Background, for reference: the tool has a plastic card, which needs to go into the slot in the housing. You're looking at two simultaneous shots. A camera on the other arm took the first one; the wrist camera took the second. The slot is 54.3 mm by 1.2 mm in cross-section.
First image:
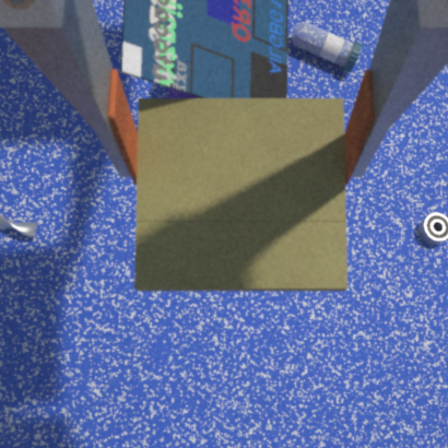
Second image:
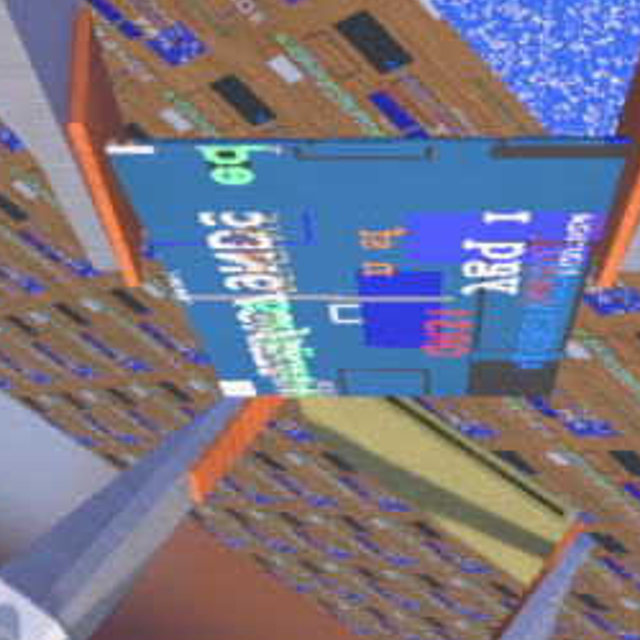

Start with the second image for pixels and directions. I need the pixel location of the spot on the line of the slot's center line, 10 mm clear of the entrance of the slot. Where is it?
[427, 403]
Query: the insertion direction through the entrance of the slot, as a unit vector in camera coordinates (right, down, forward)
[0.07, 0.16, 0.98]
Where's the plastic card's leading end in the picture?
[386, 394]
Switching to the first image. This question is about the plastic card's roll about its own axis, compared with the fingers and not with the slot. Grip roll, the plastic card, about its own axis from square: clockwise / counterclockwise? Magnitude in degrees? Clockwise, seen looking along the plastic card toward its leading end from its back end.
clockwise, 1°
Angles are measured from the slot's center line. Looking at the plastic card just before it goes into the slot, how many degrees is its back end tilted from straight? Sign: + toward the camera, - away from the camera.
+2°
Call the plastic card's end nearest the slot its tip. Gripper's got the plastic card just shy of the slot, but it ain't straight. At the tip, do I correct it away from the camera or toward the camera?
Toward
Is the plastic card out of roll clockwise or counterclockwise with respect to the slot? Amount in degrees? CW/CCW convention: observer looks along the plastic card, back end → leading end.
counterclockwise, 34°
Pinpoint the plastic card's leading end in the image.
[211, 100]
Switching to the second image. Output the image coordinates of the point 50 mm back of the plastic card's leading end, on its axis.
[375, 277]
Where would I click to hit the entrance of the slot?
[427, 422]
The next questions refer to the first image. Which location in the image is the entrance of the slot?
[241, 101]
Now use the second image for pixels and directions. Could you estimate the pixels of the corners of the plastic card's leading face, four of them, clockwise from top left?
[234, 390], [541, 392], [541, 397], [234, 395]
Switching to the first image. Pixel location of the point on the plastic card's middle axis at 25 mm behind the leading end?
[213, 16]
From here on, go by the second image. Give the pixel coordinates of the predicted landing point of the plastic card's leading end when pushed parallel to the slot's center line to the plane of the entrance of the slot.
[386, 394]
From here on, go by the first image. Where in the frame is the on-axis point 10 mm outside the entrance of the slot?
[241, 67]
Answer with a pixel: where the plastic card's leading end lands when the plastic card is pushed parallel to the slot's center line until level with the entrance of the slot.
[211, 101]
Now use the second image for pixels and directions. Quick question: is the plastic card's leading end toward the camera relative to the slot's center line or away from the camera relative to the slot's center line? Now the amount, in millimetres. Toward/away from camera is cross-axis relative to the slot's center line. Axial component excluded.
away, 5.3 mm
